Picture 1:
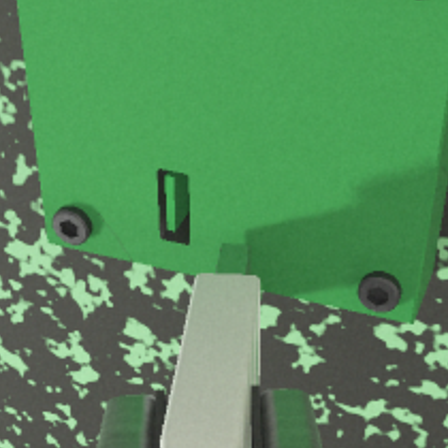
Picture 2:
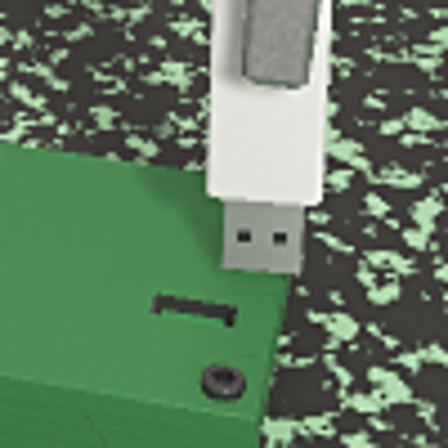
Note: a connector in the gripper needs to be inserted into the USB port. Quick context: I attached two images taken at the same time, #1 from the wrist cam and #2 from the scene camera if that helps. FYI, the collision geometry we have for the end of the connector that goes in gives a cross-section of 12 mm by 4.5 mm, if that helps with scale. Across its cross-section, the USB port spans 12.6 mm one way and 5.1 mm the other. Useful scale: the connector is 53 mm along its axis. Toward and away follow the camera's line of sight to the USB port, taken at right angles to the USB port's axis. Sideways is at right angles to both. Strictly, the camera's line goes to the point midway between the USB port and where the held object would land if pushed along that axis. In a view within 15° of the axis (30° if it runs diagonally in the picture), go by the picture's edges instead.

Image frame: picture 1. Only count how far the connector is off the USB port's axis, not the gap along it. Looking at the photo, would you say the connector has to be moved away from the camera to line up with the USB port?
No
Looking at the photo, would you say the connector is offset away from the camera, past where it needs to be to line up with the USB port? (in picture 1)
Yes
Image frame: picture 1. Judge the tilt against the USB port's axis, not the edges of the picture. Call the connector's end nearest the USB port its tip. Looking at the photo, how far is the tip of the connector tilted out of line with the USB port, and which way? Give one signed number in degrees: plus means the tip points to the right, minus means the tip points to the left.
-11°
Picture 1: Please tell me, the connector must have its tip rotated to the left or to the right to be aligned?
To the right.
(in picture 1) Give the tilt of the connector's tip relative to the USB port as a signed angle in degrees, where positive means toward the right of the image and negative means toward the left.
-11°
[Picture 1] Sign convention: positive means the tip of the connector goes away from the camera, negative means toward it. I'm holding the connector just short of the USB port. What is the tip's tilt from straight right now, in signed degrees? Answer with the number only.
10
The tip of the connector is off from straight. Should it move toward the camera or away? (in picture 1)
toward
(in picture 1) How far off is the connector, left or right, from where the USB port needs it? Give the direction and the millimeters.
13.5 mm right
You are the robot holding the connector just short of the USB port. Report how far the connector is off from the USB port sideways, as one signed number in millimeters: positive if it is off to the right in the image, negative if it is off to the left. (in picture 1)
+13.5 mm
